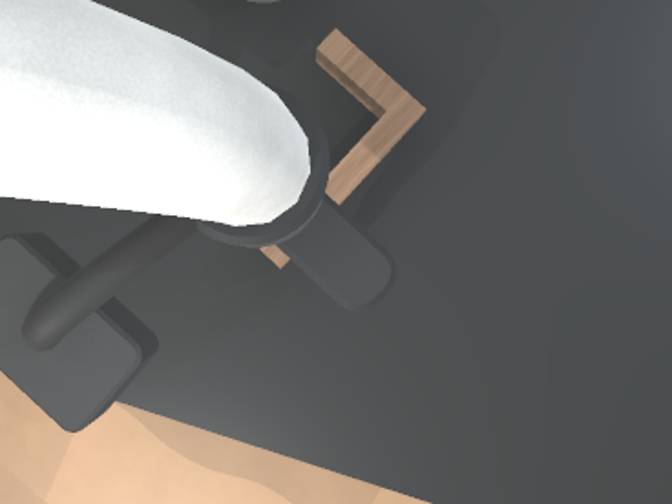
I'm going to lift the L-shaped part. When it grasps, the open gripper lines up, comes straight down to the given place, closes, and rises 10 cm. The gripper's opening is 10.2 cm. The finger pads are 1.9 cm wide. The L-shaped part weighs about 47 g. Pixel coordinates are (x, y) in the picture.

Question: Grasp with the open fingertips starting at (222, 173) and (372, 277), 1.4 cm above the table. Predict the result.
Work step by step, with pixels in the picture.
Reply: Way in: clear.
The fingers overlap it by 1.6 cm from their tips.
Width at the pads: 1.7 cm
Once gripped, the pads press on it head-on.
Weight: about 47 g
Center of mass: (347, 148), 5.2 cm horizontally from the middle of where it's gripped
The pads can hold that.
Answer: It's held firmly, and lifts cleanly.
